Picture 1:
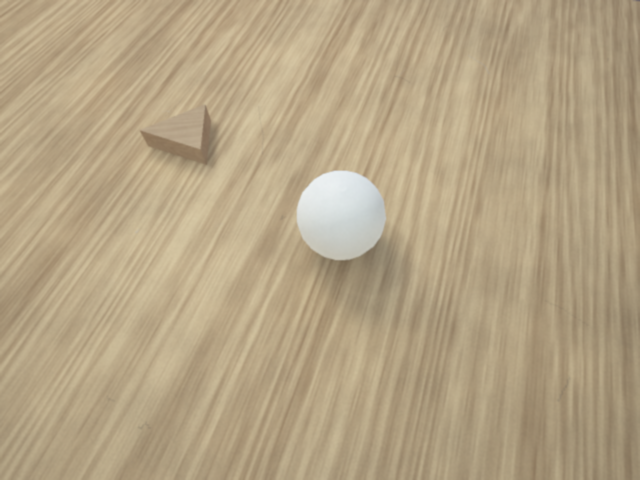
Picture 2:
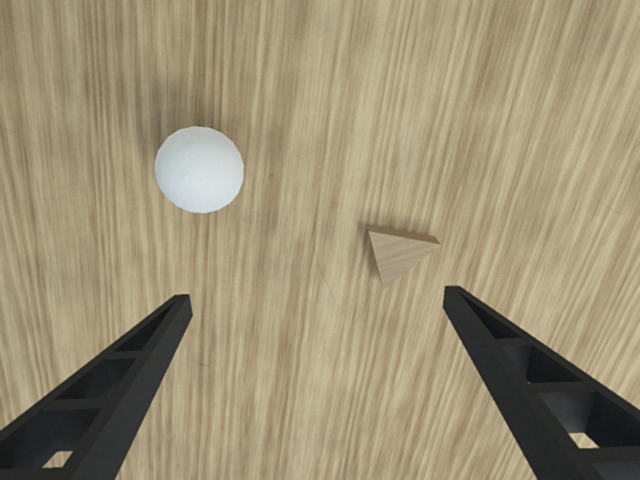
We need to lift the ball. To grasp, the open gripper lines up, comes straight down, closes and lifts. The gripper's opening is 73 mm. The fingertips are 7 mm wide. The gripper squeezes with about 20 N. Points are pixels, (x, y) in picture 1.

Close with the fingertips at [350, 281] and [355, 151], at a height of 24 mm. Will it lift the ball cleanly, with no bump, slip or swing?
Yes.
